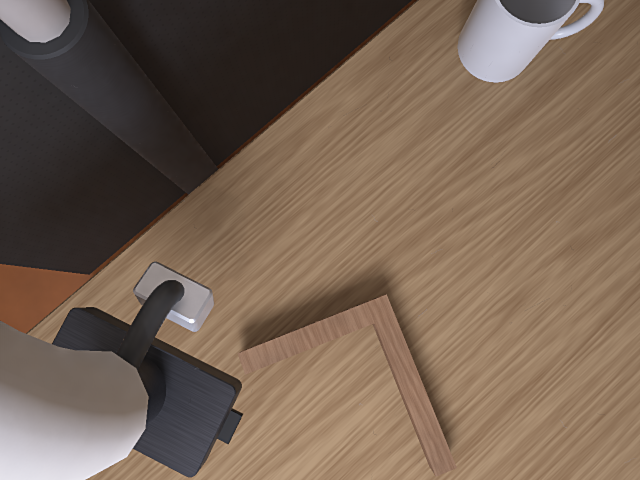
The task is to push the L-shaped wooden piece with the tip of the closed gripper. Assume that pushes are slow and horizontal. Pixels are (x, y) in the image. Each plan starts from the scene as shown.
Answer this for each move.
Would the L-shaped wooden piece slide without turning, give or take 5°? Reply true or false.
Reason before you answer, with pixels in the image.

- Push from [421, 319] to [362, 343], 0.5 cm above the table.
Center of mass: [363, 362]
Looking along the push, its line passes 1.5 cm right of the center of mass.
Pushing on the right turns it counterclockwise.
Answer: false

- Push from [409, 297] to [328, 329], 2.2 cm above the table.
Center of mass: [363, 362]
Looking along the push, its line passes 3.9 cm right of the center of mass.
Pushing on the right turns it counterclockwise.
Answer: false

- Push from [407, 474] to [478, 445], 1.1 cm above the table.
Center of mass: [363, 362]
Looking along the push, its line passes 10.5 cm right of the center of mass.
Pushing on the right turns it counterclockwise.
Answer: false

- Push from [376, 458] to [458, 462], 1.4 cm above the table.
Center of mass: [363, 362]
Looking along the push, its line passes 8.2 cm right of the center of mass.
Pushing on the right turns it counterclockwise.
Answer: false

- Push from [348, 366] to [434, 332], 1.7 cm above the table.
Center of mass: [363, 362]
Looking along the push, its line passes 0.2 cm left of the center of mass.
That leaves almost no lever to turn it.
Answer: true

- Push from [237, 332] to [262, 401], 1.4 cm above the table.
Center of mass: [363, 362]
Looking along the push, its line passes 9.7 cm right of the center of mass.
Pushing on the right turns it counterclockwise.
Answer: false
